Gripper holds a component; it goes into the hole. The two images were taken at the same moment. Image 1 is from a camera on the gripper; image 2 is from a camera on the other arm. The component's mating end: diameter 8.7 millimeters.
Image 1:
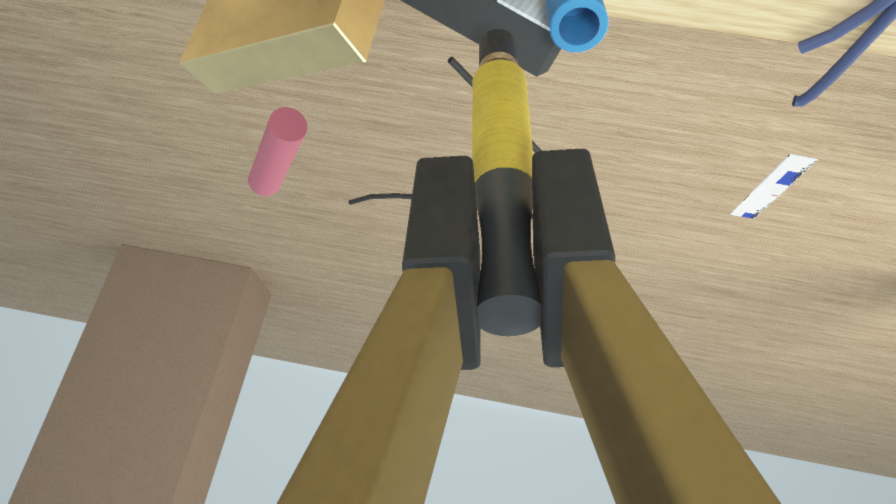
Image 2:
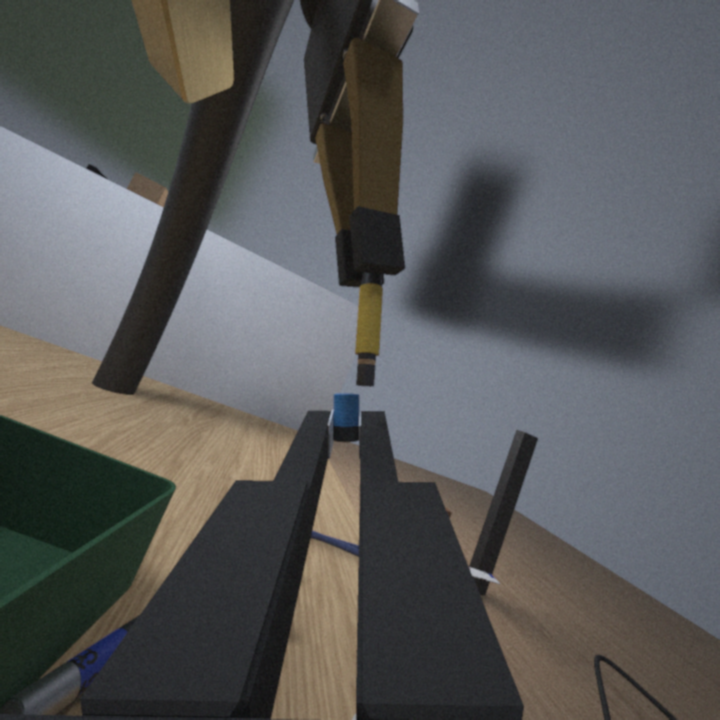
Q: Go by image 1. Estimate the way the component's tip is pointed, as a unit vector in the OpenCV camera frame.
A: [0.03, -0.76, 0.65]
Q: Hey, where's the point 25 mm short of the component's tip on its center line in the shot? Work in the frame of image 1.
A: (500, 110)
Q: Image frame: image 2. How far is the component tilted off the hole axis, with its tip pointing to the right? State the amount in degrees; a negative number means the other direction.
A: -3
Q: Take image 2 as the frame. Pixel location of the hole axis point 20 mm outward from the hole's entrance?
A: (347, 356)
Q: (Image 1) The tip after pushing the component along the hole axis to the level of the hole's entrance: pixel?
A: (497, 37)
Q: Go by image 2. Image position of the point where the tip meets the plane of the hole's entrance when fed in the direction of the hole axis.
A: (365, 393)
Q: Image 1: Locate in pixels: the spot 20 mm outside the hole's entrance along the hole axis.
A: (589, 71)
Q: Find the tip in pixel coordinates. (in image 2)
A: (365, 385)
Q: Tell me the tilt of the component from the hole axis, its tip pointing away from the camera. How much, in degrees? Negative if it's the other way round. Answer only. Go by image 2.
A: -1
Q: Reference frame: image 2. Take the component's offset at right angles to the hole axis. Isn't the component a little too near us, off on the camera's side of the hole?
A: Yes
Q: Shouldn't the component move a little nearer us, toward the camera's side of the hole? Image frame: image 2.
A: No
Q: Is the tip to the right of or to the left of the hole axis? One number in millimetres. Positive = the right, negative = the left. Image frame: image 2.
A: 9.2
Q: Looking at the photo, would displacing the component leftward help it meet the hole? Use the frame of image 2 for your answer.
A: Yes
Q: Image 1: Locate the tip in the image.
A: (497, 44)
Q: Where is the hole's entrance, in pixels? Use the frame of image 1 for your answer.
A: (579, 26)
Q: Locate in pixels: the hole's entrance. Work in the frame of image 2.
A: (346, 394)
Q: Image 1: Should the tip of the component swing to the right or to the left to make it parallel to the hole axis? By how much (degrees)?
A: 1° left
